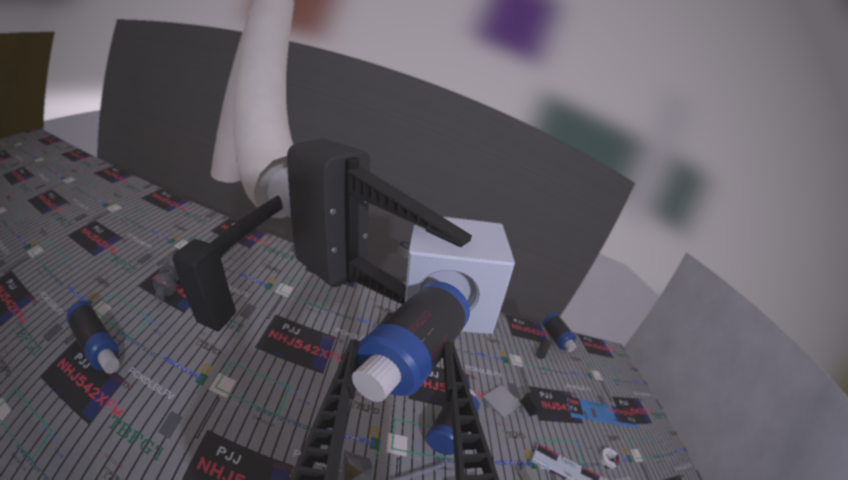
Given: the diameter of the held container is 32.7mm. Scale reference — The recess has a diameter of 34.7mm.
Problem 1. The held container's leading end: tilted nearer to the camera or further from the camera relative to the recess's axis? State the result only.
further
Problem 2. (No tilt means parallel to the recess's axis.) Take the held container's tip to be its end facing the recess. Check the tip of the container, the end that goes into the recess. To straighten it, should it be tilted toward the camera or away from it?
Toward the camera
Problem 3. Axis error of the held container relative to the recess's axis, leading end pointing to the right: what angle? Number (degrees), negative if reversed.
23
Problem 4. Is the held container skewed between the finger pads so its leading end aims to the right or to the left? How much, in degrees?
right, 28°
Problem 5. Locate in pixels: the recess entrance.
(447, 295)
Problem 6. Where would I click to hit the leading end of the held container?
(444, 306)
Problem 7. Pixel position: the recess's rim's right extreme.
(477, 295)
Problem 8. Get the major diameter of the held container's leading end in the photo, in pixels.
50 px
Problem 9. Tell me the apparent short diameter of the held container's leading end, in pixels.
39 px
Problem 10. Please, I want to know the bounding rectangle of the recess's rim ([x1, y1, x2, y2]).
[418, 272, 477, 317]
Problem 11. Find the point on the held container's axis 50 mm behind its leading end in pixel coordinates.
(398, 355)
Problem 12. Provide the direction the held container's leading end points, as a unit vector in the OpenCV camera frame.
[0.46, -0.26, 0.85]
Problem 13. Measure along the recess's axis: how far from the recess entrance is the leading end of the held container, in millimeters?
8 mm
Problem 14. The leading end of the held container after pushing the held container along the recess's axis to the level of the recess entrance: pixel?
(444, 297)
